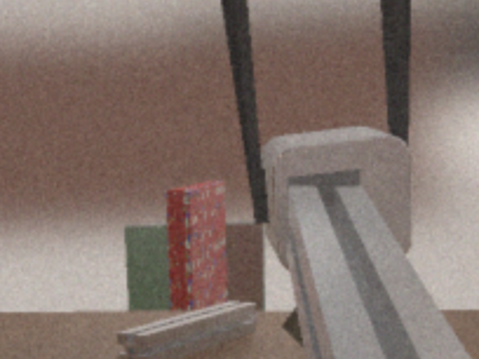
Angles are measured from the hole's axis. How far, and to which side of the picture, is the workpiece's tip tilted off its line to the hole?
4.0° to the right
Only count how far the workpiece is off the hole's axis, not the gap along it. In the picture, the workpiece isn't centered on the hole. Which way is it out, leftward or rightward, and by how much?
Leftward, 2.0 mm
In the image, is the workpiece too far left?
Yes
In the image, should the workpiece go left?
No
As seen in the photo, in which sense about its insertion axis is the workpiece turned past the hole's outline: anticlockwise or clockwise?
clockwise
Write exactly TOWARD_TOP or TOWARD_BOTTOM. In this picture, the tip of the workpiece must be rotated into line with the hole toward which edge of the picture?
TOWARD_BOTTOM
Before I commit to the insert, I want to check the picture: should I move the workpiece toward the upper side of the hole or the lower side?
Move it toward the upper side in the picture.
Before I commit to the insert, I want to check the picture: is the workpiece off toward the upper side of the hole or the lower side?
It's off toward the lower side in the picture.
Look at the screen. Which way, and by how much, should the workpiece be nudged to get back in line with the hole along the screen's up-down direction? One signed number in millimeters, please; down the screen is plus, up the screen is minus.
-2.0 mm
